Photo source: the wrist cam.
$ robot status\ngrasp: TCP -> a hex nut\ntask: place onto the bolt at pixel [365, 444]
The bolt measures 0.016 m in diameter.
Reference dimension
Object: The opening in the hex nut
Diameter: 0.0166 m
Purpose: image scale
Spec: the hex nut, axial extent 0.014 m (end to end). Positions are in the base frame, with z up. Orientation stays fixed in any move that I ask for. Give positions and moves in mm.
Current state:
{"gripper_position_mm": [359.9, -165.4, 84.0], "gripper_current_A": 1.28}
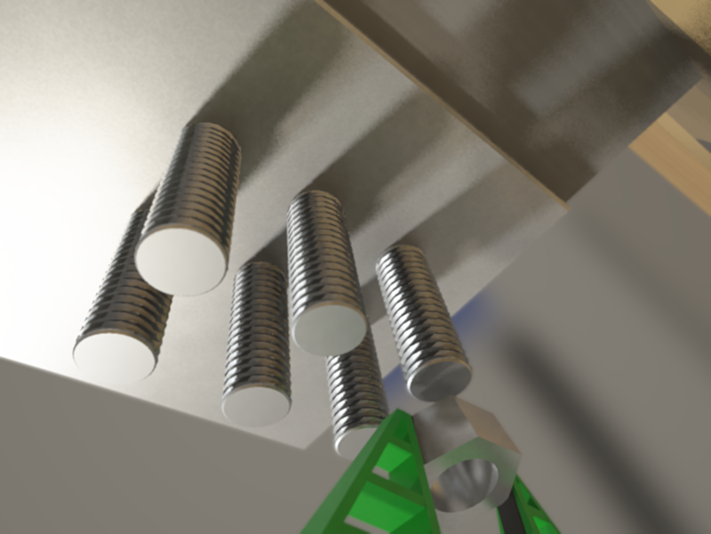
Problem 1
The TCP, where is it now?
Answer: [359.9, -165.4, 84.0]
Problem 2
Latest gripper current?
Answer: 1.28 A
